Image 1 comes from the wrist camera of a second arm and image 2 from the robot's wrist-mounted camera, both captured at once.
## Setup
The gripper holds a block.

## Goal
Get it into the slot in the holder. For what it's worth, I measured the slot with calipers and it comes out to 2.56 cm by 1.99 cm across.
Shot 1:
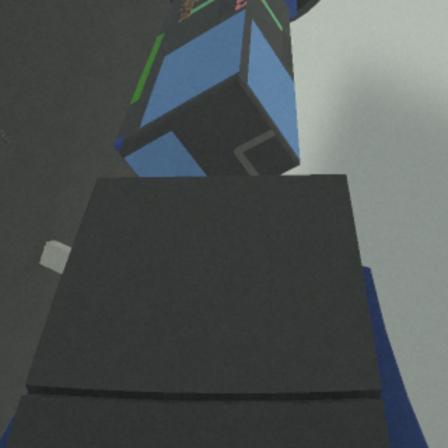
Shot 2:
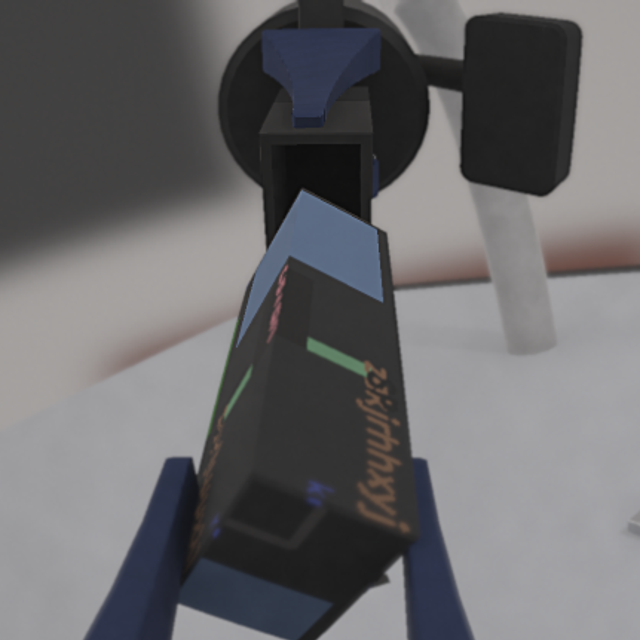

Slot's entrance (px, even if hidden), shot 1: (226, 251)
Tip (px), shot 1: (206, 157)
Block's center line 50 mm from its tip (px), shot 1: (224, 40)
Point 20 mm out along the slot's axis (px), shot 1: (233, 169)
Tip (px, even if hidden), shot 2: (315, 258)
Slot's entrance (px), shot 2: (317, 197)
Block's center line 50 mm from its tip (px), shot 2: (299, 416)
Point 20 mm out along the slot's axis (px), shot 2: (312, 232)
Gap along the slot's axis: 22.8 mm
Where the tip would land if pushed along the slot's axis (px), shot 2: (319, 216)
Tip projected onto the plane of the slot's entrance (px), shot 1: (192, 249)
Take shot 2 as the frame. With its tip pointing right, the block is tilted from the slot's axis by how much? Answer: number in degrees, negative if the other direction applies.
0
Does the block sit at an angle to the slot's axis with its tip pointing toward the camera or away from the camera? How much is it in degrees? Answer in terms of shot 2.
0°
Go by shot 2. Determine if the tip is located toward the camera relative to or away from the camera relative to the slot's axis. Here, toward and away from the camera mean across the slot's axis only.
Away
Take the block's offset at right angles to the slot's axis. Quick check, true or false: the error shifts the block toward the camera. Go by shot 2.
False
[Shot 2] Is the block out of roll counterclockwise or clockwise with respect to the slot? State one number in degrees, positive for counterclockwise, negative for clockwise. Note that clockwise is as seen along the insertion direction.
-30
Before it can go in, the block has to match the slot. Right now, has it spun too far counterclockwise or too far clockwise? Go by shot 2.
clockwise
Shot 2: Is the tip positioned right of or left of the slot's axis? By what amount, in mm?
Right, 1.1 mm
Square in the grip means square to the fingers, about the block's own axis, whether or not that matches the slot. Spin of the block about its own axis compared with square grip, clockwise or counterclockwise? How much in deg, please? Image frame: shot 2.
Clockwise, 30°
